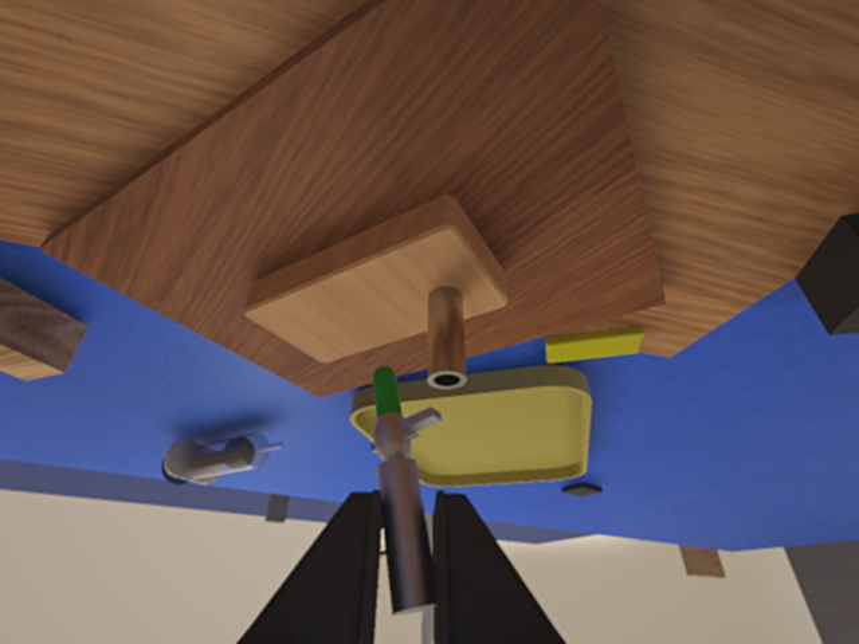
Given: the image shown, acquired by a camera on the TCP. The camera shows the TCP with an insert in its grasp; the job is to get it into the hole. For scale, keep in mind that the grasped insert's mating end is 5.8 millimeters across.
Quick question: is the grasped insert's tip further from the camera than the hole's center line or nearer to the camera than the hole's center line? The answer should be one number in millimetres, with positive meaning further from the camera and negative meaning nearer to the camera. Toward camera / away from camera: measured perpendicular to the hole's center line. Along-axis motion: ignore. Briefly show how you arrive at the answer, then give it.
Leading end at [383, 370], hole at [447, 380]
Gap along the axis ≈ 0.6 mm
Pushed straight in, it lands at [383, 368]
Its miss has a component of 10.5 px nearer to the camera
Scale that way ≈ 1.82 px/mm
Offset = 10.5 / 1.82 = 5.8 mm
=> -5.8
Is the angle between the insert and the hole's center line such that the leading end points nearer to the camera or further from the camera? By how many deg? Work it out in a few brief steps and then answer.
If it were straight, the insert would be seen about 63° from end-on
It's seen about 58° from end-on
Its back end leans 63 - 58 = 5° nearer to the camera, so its leading end points further from the camera
=> further, 5°
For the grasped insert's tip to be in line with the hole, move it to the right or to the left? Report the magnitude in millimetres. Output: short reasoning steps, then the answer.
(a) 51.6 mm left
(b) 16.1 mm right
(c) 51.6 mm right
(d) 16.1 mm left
Leading end at [383, 370], hole at [447, 380]
Gap along the axis ≈ 0.6 mm
Pushed straight in, it lands at [383, 368]
Its miss has a component of 63.8 px to the left
Scale that way ≈ 3.97 px/mm
Offset = 63.8 / 3.97 = 16.1 mm
=> b
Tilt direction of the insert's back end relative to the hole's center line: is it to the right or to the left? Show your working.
Leading end at [383, 370]
30 mm back along its center line: [400, 495]
If it were straight, that would be at [374, 500]
The difference has a component of 26.7 px to the right
At about 4.9 px/mm, that's 26.7 / 4.9 = 5.4 mm
Its back end leans asin(5.4 / 30) = 10° that way, so its leading end points to the left
=> right
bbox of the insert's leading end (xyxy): [374, 365, 392, 375]
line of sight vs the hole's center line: 64°
